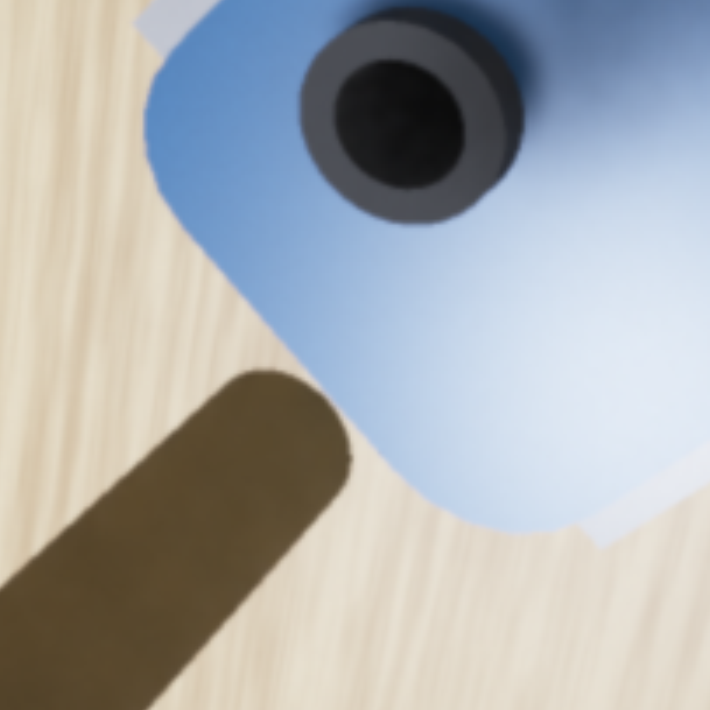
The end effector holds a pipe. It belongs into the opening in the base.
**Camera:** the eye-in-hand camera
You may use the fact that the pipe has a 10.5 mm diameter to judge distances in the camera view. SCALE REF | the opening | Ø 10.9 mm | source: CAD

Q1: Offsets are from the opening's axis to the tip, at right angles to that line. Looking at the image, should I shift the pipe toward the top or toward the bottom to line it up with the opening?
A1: Shift it toward the top of the image.
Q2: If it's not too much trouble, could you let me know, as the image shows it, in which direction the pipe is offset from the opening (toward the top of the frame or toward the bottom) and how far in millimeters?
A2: Toward the bottom of the frame, 12.9 mm
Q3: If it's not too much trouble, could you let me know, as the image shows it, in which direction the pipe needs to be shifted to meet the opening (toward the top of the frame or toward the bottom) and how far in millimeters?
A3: Toward the top of the frame, 12.9 mm
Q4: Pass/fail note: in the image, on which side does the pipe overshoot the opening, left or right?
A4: Right
